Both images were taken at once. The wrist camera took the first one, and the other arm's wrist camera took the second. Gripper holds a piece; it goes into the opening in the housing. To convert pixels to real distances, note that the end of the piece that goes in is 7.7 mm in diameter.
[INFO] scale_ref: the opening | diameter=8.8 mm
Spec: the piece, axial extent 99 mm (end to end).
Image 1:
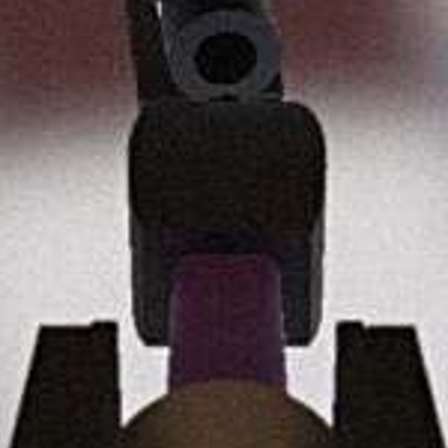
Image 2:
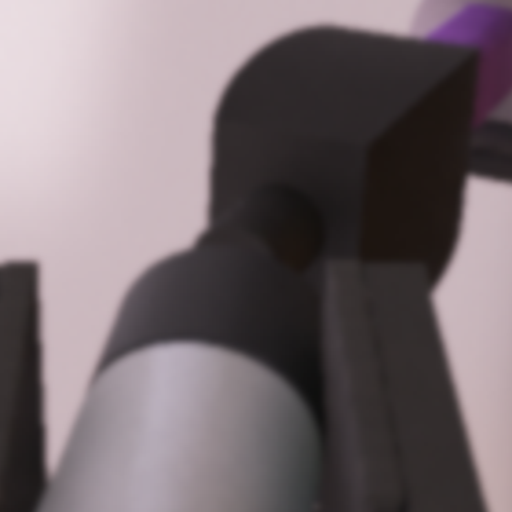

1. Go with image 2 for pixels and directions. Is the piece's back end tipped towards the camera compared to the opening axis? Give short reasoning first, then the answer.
Tip at (232, 270)
50 mm back along its center line: (425, 103)
If it were straight, that would be at (303, 22)
The difference has a component of 36.5 px away from the camera
At about 8.91 px/mm, that's 36.5 / 8.91 = 4.1 mm
Its back end leans asin(4.1 / 50) = 5° that way, so its tip points towards the camera
=> no

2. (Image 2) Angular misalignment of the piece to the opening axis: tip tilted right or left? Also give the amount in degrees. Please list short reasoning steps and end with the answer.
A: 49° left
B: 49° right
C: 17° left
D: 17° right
Tip at (232, 270)
50 mm back along its center line: (425, 103)
If it were straight, that would be at (303, 22)
The difference has a component of 139.1 px right
At about 9.76 px/mm, that's 139.1 / 9.76 = 14.3 mm
Its back end leans asin(14.3 / 50) = 17° that way, so its tip points left
=> C

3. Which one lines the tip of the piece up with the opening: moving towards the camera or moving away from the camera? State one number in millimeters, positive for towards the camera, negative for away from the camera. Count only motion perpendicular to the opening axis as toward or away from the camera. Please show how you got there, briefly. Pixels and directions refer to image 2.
Image 2: tip at (232, 270), opening at (226, 343)
Image 1: tip at (226, 120), opening at (225, 58)
Let g be the gap along the axis, d the offset away from image 2's camera, and s the offset to the right in image 2
s ≈ -0.9 mm
In image 2 it looks 5.4 mm out along the axis: 0.57 g - 0.82 d - 0.01 s = 5.4
In image 1 it looks -1.8 mm across the axis (right is positive): -1.0 d = -1.8
Solving: g = 12.0 mm, d = 1.8 mm
=> 1.8
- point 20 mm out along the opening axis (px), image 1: (248, 149)
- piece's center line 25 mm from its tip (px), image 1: (226, 205)
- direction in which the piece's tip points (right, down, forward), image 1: [0.01, -0.42, 0.91]
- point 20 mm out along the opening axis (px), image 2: (263, 204)
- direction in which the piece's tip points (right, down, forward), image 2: [-0.42, 0.26, -0.87]
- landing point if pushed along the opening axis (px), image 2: (207, 360)
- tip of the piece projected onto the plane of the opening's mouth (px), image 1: (214, 67)

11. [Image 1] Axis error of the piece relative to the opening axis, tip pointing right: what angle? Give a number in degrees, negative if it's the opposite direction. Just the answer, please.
5

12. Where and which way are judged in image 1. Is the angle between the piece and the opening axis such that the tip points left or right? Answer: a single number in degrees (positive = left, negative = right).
-5
